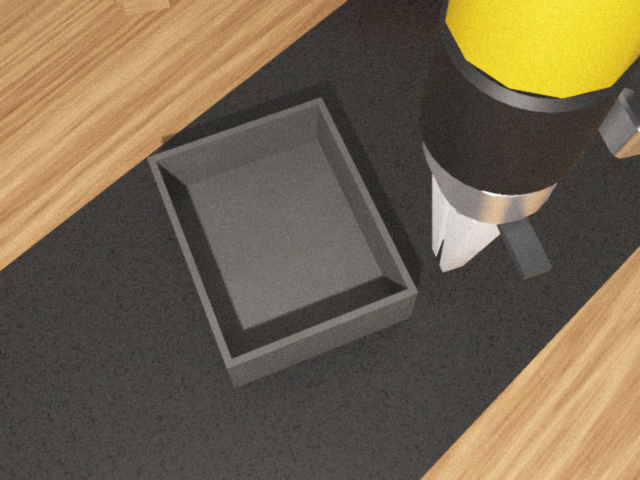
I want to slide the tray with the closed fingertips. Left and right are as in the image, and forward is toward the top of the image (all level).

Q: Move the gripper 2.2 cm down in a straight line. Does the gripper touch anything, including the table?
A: No.
